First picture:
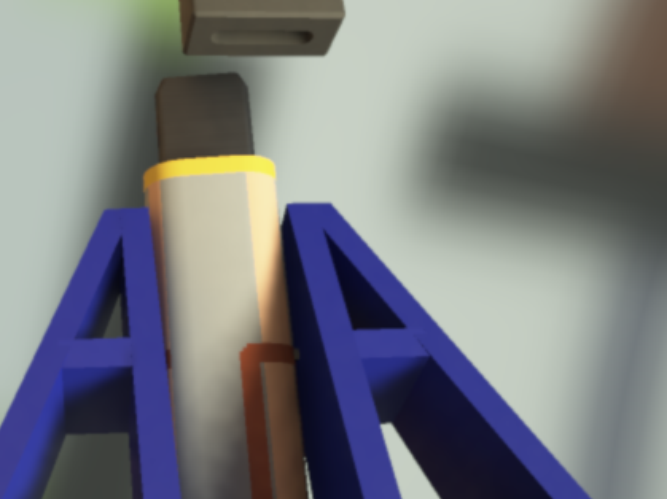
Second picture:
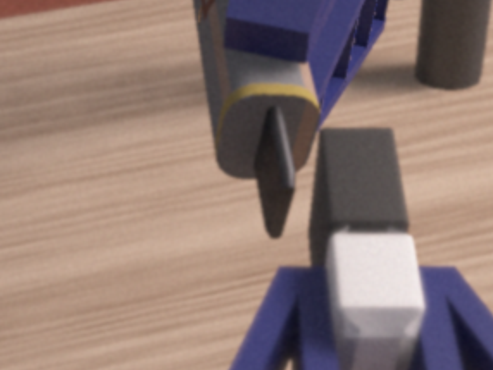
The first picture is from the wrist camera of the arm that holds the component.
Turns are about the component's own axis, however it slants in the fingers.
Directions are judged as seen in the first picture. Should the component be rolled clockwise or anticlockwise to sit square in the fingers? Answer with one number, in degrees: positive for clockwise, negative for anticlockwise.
+5.7
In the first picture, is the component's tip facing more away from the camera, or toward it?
Away
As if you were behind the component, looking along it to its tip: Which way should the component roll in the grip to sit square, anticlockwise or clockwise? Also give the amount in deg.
Clockwise, 5.7°
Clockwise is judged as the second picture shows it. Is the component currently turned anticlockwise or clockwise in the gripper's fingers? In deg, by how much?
Clockwise, 5.7°
